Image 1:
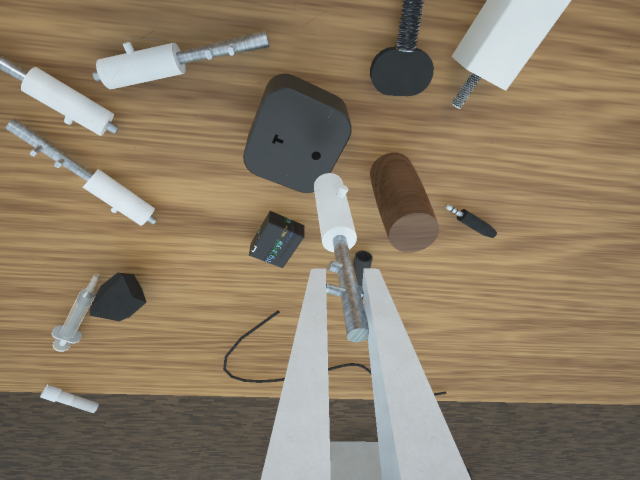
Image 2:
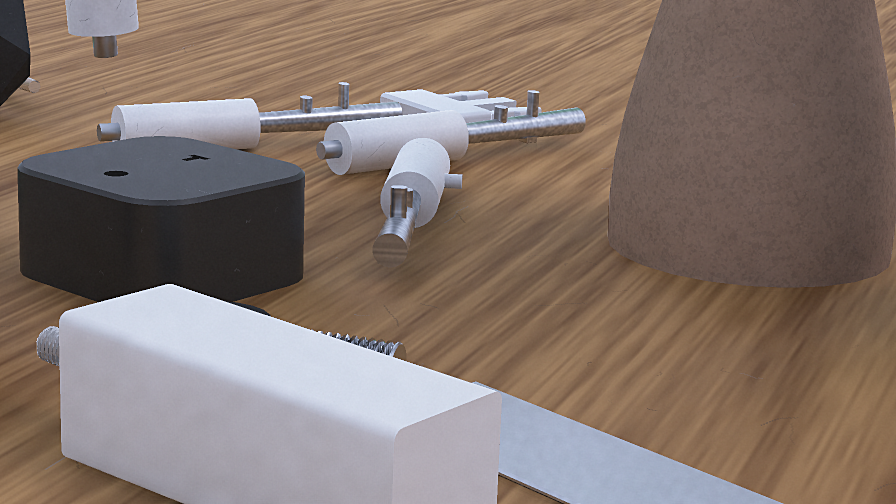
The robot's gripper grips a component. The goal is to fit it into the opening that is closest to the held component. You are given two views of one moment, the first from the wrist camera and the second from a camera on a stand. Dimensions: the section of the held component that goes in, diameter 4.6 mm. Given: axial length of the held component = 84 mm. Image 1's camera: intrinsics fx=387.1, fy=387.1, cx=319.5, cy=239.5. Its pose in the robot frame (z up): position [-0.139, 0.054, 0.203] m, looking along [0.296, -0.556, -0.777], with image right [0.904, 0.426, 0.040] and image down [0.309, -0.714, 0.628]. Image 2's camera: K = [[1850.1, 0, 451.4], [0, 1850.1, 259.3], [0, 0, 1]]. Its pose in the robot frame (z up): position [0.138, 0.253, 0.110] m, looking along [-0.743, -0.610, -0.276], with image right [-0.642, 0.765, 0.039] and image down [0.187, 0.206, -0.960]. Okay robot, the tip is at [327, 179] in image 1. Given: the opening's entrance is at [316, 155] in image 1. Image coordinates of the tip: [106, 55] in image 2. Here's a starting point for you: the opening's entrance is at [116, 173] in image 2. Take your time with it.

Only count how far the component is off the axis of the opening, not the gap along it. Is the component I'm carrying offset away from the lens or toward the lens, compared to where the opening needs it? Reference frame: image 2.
It's offset toward the lens.
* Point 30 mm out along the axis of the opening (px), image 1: [318, 186]
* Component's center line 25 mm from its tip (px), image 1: [334, 213]
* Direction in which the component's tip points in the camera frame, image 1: [-0.10, -0.67, 0.74]
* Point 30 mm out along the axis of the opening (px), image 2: [114, 23]
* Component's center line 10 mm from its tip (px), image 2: [101, 4]
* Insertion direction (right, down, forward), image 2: [-0.04, 0.96, 0.28]
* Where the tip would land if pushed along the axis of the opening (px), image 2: [107, 178]
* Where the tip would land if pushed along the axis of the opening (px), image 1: [324, 155]
